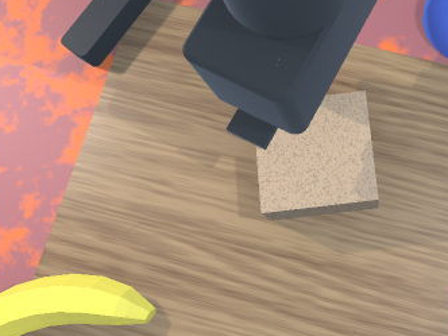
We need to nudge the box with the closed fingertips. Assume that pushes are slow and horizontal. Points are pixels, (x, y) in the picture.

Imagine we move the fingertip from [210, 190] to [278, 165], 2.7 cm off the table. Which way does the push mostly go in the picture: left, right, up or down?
right

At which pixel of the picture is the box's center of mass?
[317, 157]

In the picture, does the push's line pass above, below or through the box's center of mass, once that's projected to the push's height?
Through it

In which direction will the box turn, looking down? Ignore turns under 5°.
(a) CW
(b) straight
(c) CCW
b
